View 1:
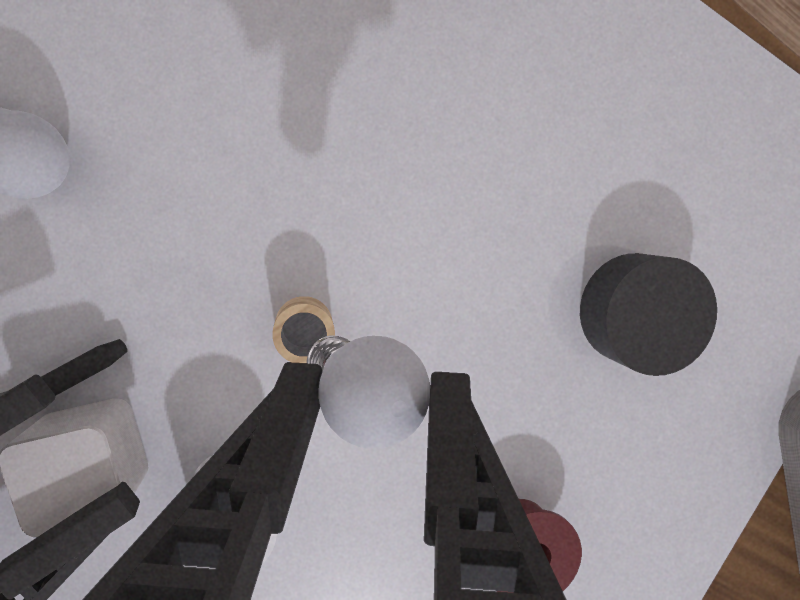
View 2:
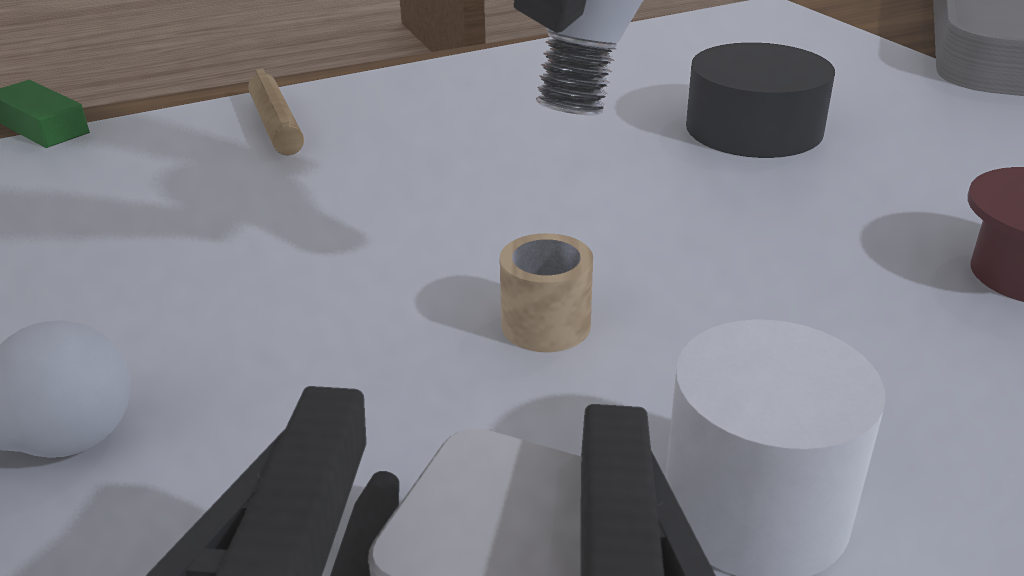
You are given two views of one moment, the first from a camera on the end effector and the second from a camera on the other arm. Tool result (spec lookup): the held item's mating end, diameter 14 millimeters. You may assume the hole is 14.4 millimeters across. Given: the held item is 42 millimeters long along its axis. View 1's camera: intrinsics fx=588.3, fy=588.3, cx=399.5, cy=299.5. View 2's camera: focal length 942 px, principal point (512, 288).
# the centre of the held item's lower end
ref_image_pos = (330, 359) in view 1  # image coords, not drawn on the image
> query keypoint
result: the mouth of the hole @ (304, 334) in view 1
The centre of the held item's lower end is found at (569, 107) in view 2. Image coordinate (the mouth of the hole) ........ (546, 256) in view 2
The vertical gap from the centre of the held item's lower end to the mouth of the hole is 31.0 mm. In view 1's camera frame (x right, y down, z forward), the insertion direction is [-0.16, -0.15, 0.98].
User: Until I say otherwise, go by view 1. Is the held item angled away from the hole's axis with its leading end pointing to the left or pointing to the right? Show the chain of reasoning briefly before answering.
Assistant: Leading end at (330, 359)
30 mm back along its center line: (375, 391)
If it were straight, that would be at (336, 393)
The difference has a component of 39.4 px to the right
At about 4.53 px/mm, that's 39.4 / 4.53 = 8.7 mm
Its rear end leans asin(8.7 / 30) = 17° that way, so its leading end points to the left
Answer: left
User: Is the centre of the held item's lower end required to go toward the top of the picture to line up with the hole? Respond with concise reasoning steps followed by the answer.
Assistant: Leading end at (330, 359), hole at (304, 334)
Gap along the axis ≈ 31.0 mm
Pushed straight in, it lands at (326, 335)
Its miss has a component of 2.0 px toward the bottom of the picture
Scale that way ≈ 3.07 px/mm
Offset = 2.0 / 3.07 = 0.7 mm
Answer: yes
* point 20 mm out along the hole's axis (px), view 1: (303, 348)
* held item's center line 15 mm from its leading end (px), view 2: (583, 30)
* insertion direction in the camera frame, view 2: [0.02, 0.83, 0.55]
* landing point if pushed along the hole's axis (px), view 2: (566, 243)
